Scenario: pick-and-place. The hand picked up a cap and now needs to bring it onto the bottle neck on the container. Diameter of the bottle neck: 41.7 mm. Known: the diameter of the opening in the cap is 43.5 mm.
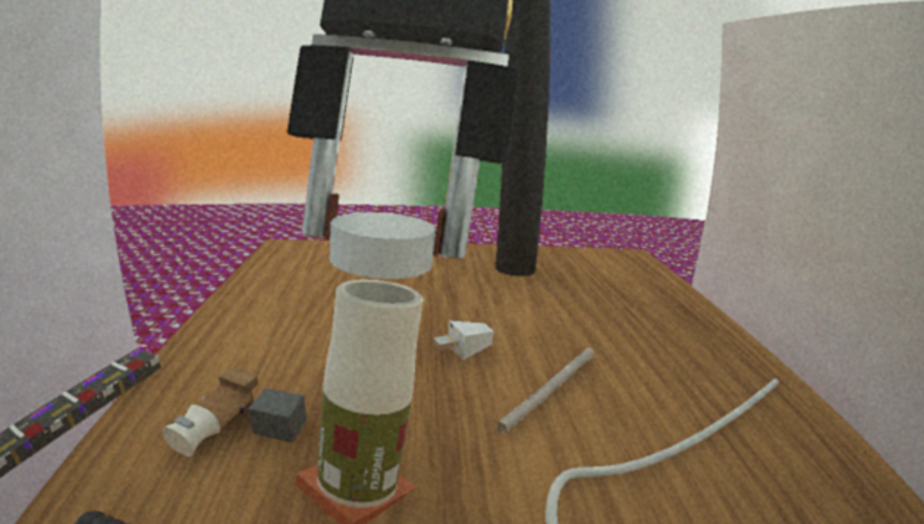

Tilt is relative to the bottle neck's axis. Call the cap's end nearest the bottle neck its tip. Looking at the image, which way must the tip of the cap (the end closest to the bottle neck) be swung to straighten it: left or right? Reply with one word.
left

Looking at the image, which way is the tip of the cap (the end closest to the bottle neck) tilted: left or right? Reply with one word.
right

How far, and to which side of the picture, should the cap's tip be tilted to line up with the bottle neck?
3° to the left

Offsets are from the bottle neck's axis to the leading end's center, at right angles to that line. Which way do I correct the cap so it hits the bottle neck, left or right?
right

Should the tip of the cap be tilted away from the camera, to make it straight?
No

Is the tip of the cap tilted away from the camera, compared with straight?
Yes
